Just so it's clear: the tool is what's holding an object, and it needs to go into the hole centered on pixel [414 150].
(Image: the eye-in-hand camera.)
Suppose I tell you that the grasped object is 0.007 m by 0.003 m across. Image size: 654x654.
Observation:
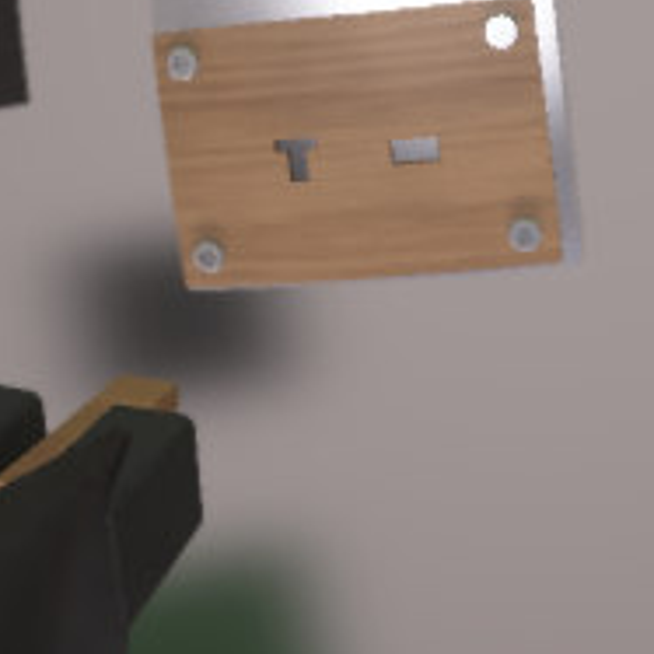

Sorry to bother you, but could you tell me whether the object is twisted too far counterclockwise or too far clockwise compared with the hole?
Clockwise

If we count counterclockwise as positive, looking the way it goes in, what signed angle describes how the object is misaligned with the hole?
-7°

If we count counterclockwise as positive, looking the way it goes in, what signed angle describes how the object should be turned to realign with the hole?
7°

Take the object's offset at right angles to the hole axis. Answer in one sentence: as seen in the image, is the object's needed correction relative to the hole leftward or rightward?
Its needed correction is rightward.

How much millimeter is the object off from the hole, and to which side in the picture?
21 mm to the left

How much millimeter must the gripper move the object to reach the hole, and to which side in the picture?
21 mm to the right

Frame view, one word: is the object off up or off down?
down

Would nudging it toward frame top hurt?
No
